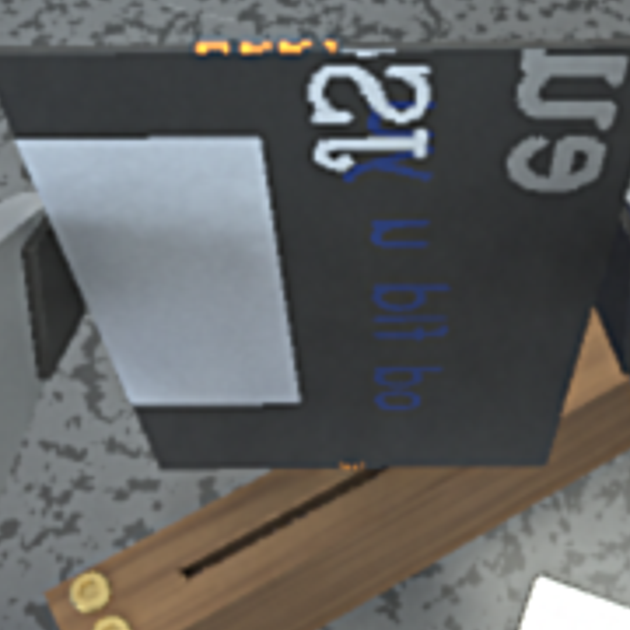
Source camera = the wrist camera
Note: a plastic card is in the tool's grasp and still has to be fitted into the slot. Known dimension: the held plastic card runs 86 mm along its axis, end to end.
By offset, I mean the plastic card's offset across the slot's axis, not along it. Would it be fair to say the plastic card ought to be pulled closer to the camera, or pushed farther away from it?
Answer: pulled

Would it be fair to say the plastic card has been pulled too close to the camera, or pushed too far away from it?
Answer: pushed

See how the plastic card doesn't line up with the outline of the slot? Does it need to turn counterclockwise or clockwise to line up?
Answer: counterclockwise

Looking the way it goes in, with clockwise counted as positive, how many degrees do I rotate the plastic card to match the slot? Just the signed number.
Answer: -30

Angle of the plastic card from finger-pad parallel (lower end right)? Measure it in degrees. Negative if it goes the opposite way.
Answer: 1

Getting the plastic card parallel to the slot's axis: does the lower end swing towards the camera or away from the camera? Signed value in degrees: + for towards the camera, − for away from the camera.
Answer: -1

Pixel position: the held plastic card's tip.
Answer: [353, 465]

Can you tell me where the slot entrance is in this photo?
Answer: [359, 476]

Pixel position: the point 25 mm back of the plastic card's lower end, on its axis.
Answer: [348, 387]

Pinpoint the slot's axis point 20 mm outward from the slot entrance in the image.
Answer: [357, 417]

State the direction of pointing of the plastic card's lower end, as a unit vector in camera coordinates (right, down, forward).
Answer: [0.01, 0.49, 0.87]

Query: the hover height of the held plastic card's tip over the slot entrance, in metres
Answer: 0.0004

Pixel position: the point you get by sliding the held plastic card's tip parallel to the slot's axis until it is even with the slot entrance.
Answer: [353, 467]
